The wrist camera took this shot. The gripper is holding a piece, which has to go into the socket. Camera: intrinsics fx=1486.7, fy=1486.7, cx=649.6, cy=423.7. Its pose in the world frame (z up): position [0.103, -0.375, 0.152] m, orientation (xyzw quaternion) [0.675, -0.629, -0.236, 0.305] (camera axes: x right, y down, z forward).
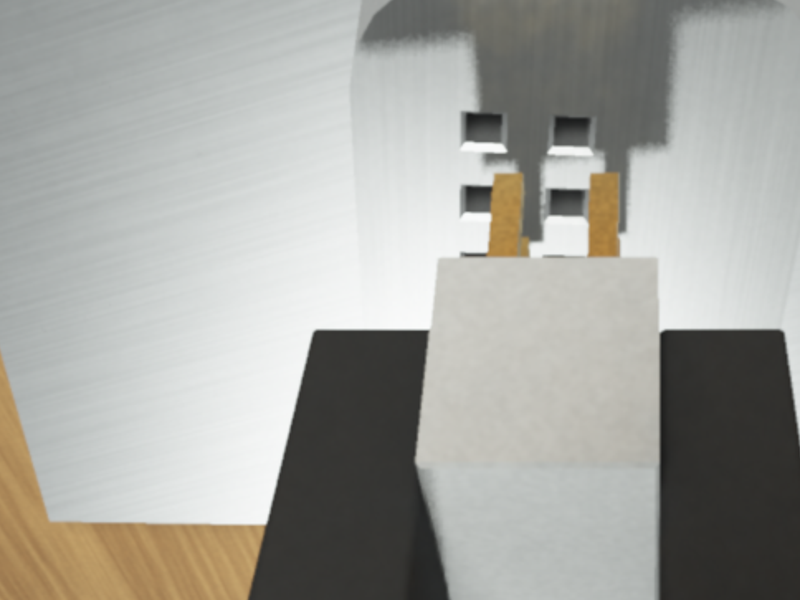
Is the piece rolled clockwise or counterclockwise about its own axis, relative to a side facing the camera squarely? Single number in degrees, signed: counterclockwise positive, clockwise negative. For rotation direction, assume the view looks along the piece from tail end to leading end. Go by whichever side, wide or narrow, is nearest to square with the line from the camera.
4
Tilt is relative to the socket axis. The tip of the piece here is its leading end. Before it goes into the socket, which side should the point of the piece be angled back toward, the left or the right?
It should be angled back toward the left.
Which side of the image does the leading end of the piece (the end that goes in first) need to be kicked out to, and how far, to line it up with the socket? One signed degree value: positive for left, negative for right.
3°
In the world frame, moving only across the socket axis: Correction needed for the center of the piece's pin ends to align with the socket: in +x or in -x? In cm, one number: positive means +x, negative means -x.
-0.3
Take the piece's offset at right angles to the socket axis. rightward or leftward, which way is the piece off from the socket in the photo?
rightward
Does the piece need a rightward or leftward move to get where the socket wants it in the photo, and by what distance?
Leftward, 4 mm
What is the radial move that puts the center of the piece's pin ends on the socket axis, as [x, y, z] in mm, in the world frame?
[-3.5, 3.5, 0.0]
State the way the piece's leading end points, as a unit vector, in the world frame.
[0.18, -0.05, -0.98]
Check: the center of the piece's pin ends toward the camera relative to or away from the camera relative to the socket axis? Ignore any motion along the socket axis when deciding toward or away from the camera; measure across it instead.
Toward
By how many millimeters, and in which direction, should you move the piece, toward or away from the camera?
3 mm away from the camera
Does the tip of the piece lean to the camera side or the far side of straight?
It leans to the camera side, by 10°.
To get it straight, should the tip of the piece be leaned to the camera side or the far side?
Lean it 10° to the far side.
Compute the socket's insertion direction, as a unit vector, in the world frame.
[0.00, 0.00, -1.00]
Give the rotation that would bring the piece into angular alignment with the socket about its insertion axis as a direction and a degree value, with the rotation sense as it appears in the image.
clockwise 6 deg
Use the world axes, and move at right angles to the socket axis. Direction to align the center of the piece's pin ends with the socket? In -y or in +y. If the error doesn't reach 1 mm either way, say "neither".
+y
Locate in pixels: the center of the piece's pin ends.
(563, 275)
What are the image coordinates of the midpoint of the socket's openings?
(523, 238)
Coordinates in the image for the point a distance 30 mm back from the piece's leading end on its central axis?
(551, 565)
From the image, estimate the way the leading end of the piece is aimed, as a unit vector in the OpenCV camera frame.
[0.00, -0.82, 0.57]
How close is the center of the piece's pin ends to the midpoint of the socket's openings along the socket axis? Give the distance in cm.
1.0 cm
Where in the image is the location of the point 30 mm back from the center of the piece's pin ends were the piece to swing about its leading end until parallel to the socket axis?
(572, 526)
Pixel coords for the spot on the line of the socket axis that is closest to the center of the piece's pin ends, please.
(524, 303)
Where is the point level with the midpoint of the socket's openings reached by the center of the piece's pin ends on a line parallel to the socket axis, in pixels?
(561, 210)
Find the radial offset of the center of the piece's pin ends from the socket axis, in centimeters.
0.5 cm
